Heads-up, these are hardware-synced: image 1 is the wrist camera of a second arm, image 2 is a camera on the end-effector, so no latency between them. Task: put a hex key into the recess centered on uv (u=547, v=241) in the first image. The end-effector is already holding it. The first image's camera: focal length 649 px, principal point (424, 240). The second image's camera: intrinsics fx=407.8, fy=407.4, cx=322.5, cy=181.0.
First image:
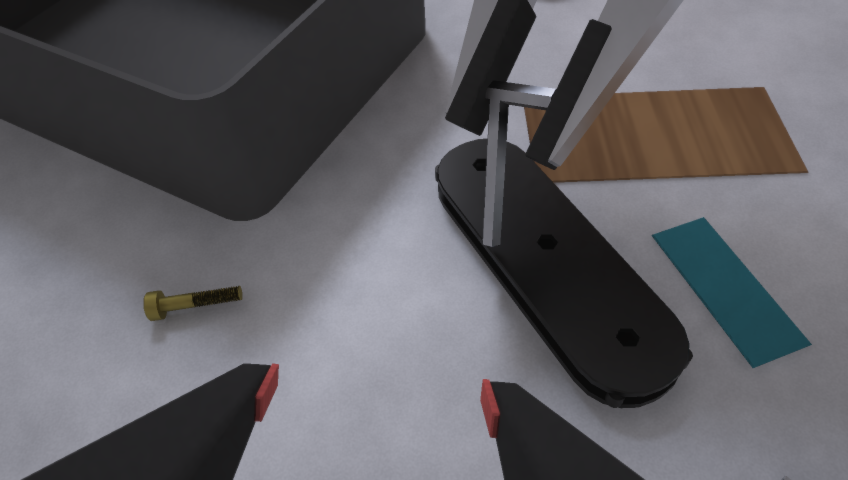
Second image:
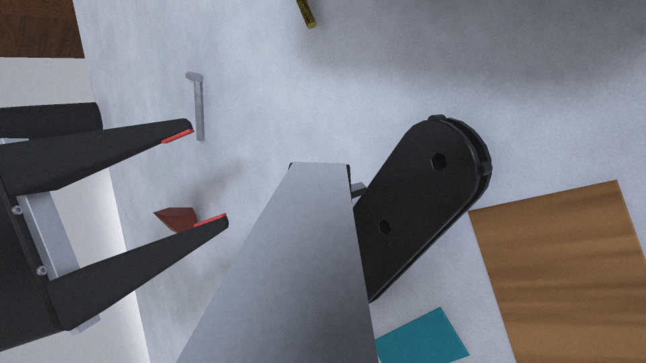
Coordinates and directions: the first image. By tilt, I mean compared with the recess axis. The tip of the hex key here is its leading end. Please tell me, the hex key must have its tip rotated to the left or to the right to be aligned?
To the left.
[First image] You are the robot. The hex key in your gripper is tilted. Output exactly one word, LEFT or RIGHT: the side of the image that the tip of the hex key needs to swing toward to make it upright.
LEFT
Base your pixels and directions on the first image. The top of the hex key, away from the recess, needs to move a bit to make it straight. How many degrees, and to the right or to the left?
2° to the right
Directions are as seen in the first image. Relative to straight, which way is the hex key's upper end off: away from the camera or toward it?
Its upper end is off away from the camera.
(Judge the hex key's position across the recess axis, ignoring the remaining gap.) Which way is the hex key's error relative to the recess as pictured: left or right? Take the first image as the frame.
Left
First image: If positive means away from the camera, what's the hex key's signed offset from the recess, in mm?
-7 mm
